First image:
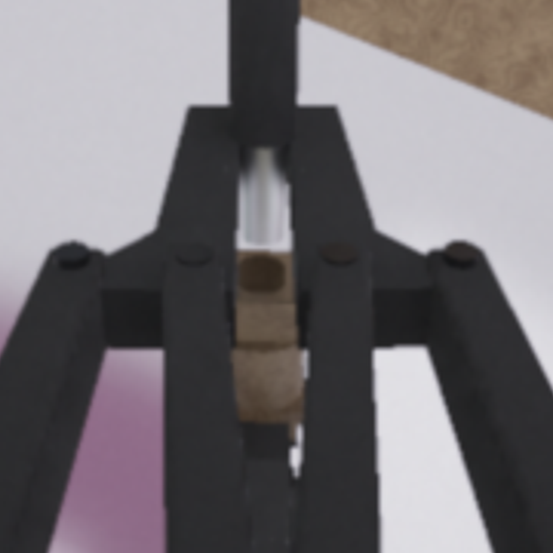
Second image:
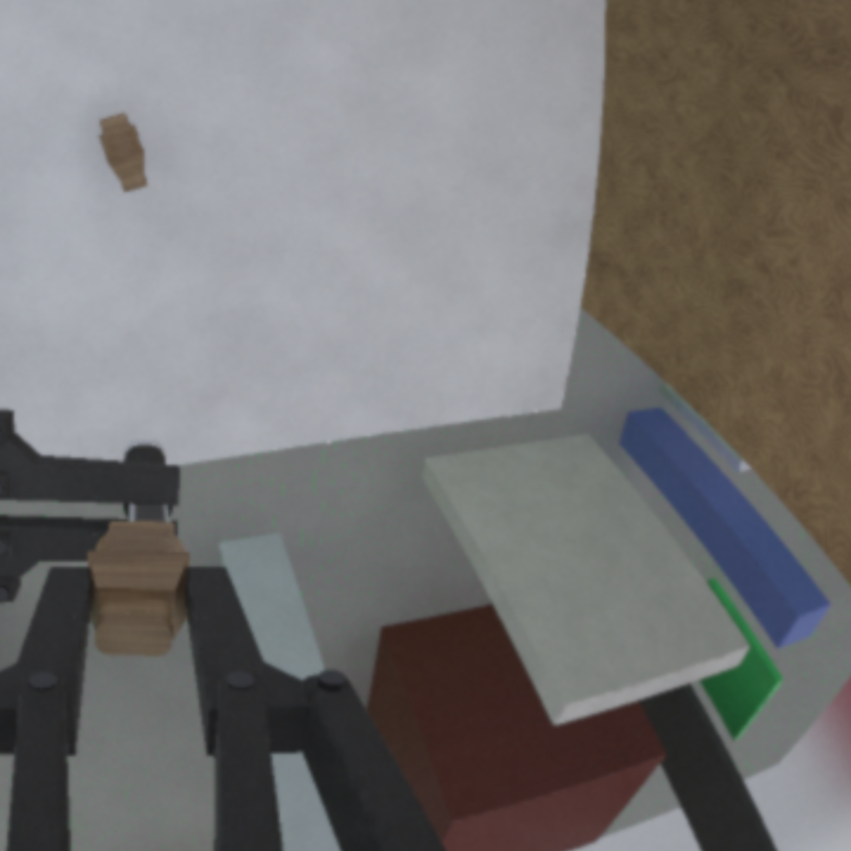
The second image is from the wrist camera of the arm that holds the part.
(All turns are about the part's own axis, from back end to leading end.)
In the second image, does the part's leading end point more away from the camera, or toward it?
Away

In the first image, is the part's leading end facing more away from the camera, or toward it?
Toward

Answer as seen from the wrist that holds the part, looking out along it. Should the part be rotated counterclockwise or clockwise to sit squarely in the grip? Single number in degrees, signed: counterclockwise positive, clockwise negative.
0
